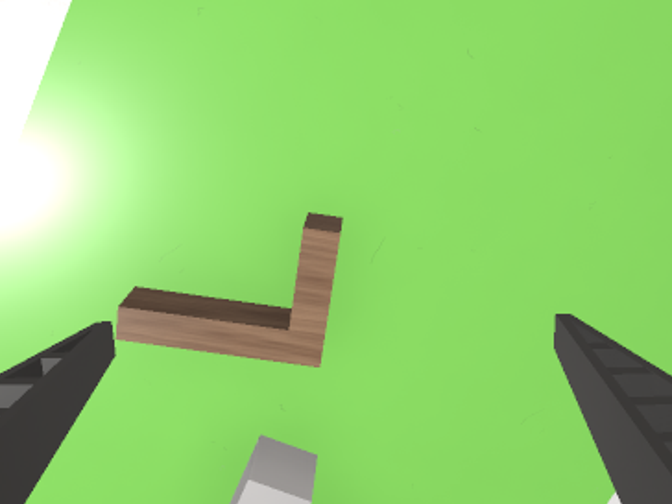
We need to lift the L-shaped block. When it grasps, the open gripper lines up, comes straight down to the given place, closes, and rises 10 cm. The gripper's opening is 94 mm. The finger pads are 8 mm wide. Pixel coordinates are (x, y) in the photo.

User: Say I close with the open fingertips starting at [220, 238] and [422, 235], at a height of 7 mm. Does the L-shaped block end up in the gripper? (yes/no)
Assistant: yes
